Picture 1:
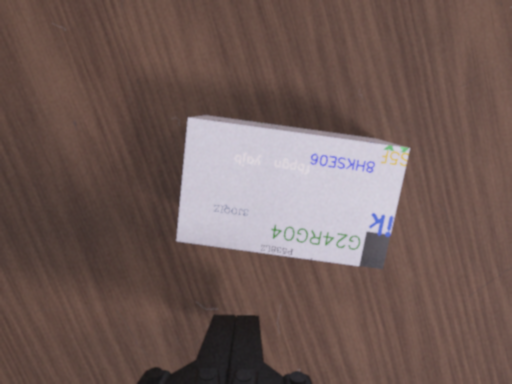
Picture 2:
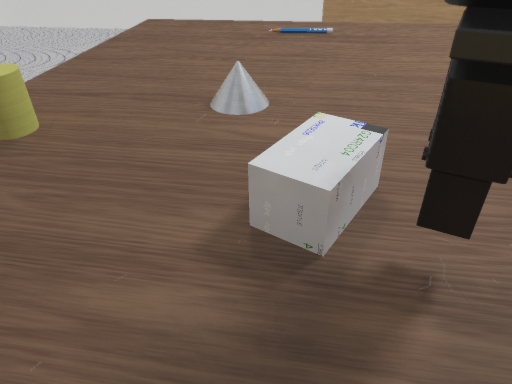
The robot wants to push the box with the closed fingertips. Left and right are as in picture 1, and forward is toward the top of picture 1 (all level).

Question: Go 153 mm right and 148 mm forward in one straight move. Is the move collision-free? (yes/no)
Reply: no
